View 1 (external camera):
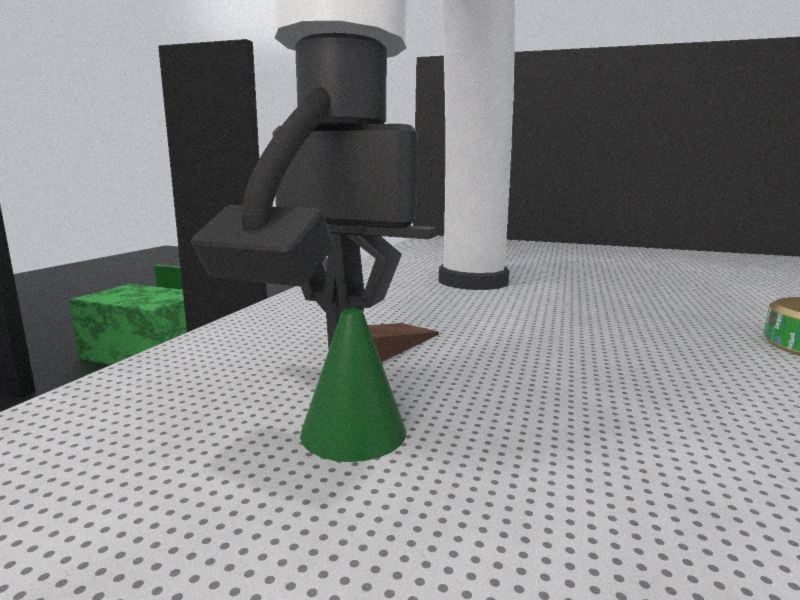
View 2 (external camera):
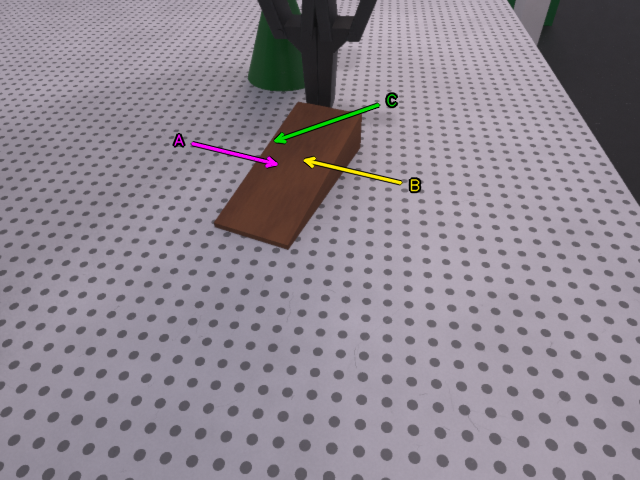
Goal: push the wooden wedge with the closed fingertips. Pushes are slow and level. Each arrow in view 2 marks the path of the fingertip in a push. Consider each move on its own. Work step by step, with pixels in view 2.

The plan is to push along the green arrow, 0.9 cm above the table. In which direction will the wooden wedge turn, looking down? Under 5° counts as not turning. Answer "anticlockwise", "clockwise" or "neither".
Center of mass: (304, 160)
Path: (378, 105) to (276, 140)
Looking along the push, its line passes 2.5 cm right of the center of mass.
Pushing on the right turns it counterclockwise.
Answer: anticlockwise

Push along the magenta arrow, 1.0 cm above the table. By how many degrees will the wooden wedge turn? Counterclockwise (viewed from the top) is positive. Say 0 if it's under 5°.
Center of mass: (304, 160)
Path: (192, 143) to (275, 163)
Looking along the push, its line passes 1.3 cm right of the center of mass.
Pushing on the right turns it counterclockwise.
Answer: 17
